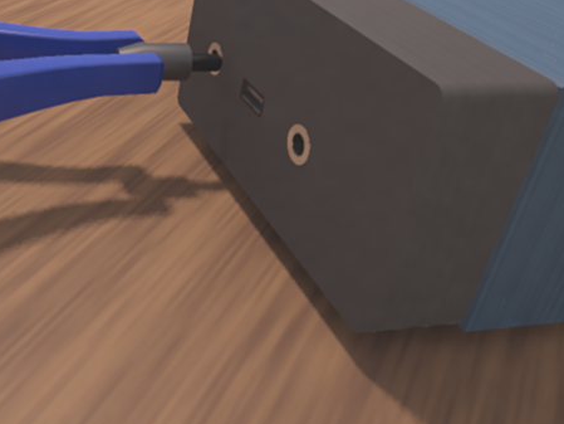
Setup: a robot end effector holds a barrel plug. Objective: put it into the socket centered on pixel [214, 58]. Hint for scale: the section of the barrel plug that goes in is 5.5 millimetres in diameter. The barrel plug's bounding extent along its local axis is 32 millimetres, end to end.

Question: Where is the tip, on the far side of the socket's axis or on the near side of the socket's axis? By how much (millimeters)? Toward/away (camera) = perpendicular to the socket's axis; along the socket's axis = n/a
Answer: Near side, 9.5 mm
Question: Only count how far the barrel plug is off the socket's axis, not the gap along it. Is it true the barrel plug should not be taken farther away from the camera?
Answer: No
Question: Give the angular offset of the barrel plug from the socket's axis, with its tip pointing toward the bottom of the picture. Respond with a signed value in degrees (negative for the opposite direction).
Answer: 1
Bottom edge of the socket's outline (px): x=214, y=68
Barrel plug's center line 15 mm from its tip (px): x=172, y=62
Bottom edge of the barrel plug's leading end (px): x=219, y=68
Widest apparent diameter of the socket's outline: 19 px
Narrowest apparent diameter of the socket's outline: 8 px
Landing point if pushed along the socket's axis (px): x=228, y=62
